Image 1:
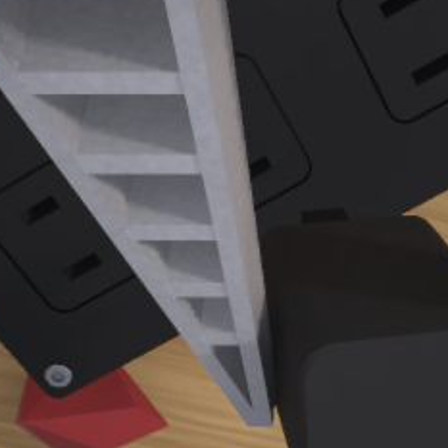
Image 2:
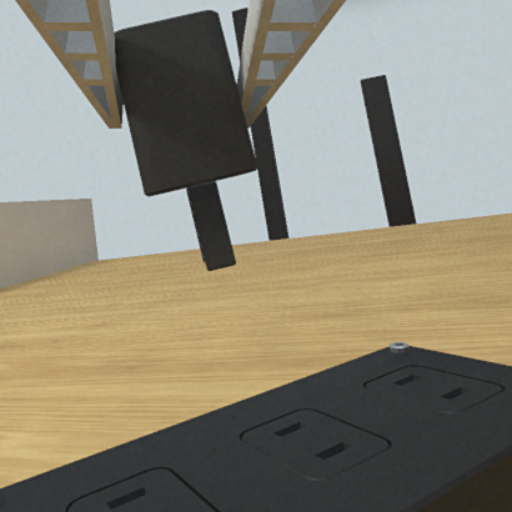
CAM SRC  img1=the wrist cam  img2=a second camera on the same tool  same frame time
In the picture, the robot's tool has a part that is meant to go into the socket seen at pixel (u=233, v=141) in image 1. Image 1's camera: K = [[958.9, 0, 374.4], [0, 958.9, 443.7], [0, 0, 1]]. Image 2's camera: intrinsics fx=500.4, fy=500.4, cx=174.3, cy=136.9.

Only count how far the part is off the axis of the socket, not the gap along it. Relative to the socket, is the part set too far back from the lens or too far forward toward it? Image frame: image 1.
Too far back from the lens, 8 mm.
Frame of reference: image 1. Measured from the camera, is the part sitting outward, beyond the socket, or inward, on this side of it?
Outward
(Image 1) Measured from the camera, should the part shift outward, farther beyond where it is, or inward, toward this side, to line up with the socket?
Inward
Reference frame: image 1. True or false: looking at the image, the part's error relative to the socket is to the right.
True
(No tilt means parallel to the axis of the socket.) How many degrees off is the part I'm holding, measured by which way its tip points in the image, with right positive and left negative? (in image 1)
-5.6°
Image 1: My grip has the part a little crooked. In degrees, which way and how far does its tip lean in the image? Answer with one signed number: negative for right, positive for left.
5.6°
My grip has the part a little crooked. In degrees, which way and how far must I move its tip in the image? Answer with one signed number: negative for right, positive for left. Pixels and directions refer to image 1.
-5.6°
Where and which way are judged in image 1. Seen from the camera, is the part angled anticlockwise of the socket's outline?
No
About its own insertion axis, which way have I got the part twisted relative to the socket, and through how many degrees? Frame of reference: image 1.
Clockwise, through 27.0 degrees.
